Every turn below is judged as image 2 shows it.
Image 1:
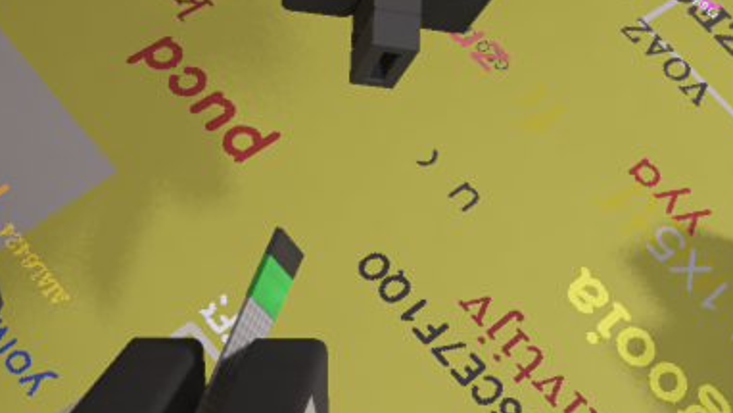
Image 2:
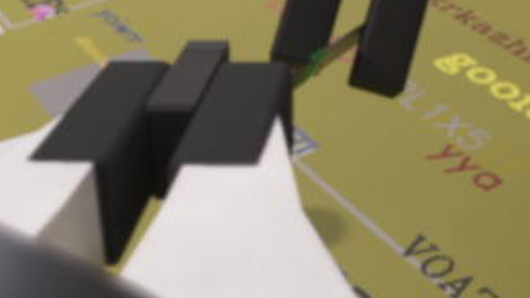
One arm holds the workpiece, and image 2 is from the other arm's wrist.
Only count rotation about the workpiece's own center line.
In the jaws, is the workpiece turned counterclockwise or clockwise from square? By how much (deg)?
16° clockwise

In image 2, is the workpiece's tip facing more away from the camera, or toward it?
Toward
